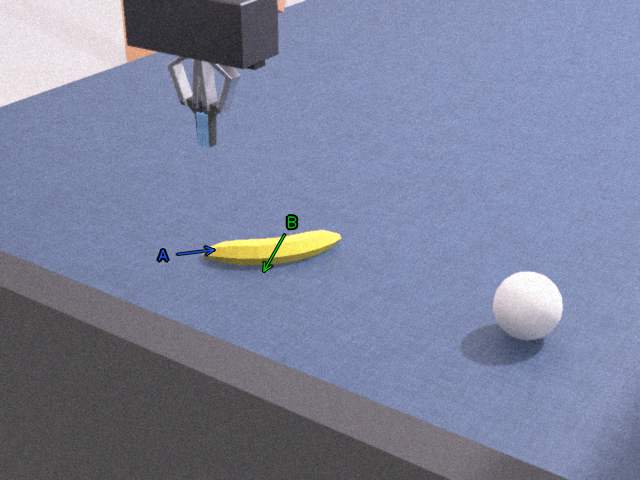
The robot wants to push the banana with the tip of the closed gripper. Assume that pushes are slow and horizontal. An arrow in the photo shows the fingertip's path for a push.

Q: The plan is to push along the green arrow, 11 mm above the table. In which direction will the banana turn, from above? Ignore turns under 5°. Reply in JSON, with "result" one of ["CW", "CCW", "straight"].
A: {"result": "CW"}

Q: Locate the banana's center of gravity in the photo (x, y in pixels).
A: [276, 248]
